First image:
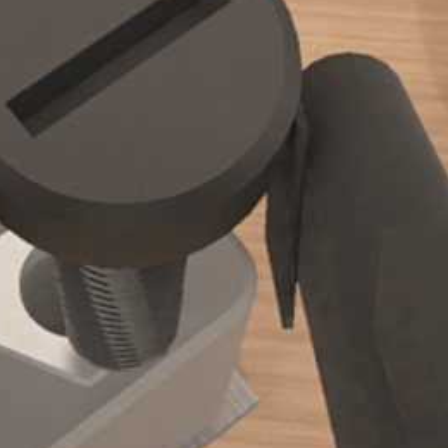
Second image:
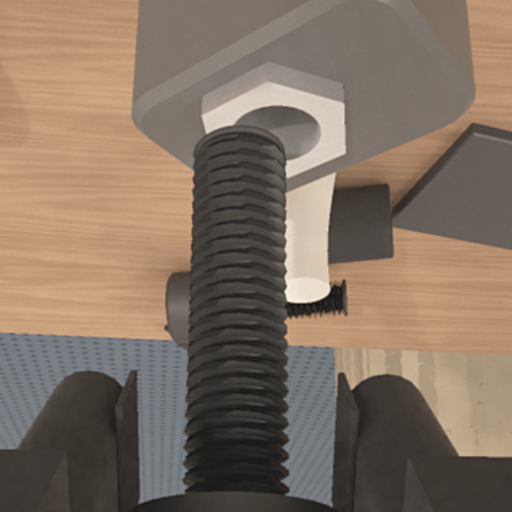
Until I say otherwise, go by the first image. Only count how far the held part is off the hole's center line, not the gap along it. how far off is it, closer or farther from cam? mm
closer, 8.5 mm
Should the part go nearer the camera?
No
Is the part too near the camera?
Yes
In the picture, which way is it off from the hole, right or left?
right
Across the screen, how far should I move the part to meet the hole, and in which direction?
6.0 mm to the left
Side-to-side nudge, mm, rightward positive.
-6.0 mm
